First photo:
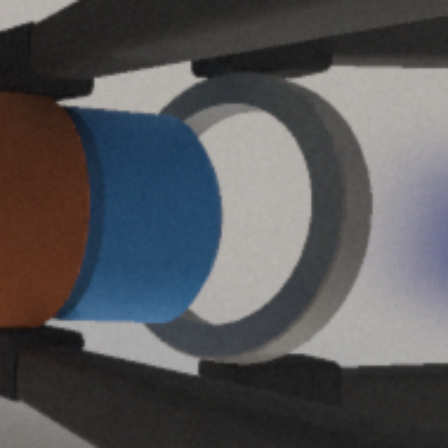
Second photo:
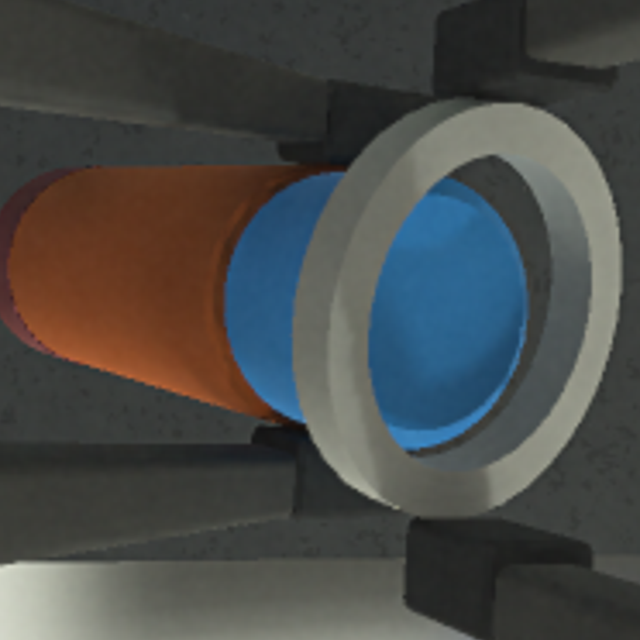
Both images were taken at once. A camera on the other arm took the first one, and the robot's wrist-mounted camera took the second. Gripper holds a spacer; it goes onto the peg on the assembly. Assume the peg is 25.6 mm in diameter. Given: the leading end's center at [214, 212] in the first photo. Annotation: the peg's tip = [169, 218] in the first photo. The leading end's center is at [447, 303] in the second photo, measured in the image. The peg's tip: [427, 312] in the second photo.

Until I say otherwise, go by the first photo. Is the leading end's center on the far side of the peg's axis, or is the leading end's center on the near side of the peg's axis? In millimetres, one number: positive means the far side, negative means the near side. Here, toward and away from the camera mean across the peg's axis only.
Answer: -1.6

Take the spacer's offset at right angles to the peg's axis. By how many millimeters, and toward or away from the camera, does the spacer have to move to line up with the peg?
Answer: 1.6 mm away from the camera.

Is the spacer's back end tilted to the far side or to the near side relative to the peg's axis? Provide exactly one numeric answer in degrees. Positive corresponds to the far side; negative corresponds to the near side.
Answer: 13

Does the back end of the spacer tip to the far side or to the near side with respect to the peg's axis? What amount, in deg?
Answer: far side, 13°

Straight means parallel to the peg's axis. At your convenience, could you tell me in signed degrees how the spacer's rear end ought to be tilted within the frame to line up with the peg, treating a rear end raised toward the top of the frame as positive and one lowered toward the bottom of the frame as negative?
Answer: +7°

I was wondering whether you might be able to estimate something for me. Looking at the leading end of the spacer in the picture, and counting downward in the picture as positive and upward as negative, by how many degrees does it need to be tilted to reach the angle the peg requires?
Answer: +7°
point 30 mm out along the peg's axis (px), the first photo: [370, 231]
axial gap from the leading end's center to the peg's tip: 5.3 mm
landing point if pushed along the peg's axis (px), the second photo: [414, 299]
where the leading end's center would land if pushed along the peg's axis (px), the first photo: [176, 209]

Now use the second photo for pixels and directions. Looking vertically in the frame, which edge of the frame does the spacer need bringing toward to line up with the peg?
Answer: The bottom edge

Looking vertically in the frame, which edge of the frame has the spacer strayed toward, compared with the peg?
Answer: The top edge
